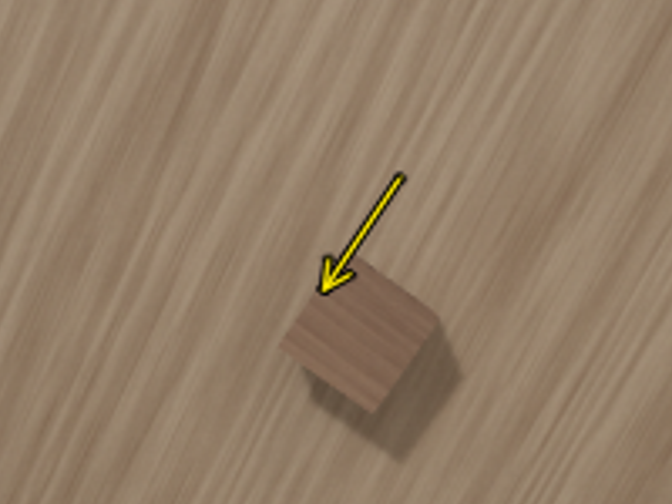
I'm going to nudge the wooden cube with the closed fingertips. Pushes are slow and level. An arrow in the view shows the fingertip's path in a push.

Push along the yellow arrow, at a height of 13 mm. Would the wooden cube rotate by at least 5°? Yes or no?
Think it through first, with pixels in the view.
The push goes from [400, 177] to [324, 289].
In the view, it goes mostly down.
The center of mass is at [361, 330].
The push's line passes left of the center of mass.
Pushing down, left of the center of mass, turns it counterclockwise.
Answer: Yes
